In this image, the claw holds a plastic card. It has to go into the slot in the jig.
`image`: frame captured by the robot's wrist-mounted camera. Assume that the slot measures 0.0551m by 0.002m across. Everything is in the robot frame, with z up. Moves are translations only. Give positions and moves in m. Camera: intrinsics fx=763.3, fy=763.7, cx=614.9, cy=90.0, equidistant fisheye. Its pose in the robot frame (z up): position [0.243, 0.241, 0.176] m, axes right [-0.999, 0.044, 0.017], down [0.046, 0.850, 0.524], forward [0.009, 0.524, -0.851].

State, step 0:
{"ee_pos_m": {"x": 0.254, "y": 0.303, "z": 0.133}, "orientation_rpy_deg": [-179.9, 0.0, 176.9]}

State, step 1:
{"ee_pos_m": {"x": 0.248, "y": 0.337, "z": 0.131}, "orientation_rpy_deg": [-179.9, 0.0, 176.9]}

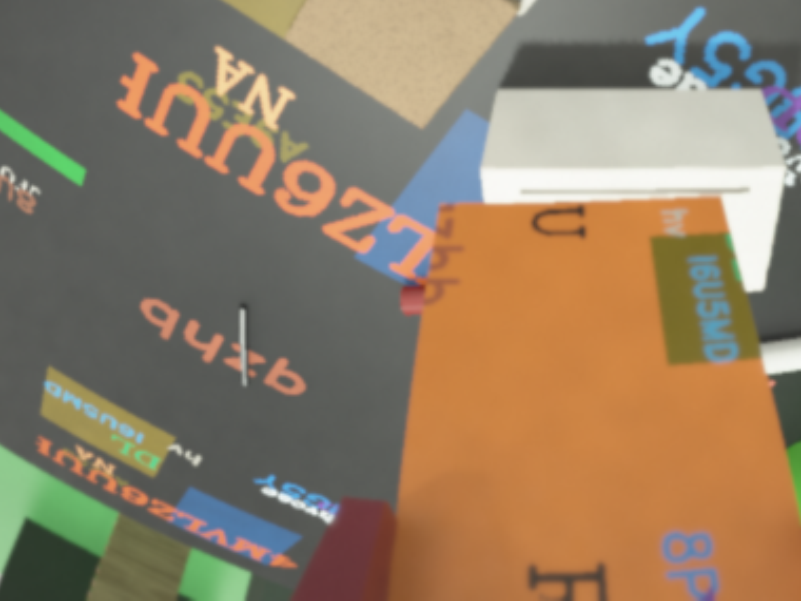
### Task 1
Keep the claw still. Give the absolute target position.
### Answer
{"x": 0.248, "y": 0.337, "z": 0.131}
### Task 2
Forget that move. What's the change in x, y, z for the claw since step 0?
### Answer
{"x": -0.006, "y": 0.034, "z": -0.002}
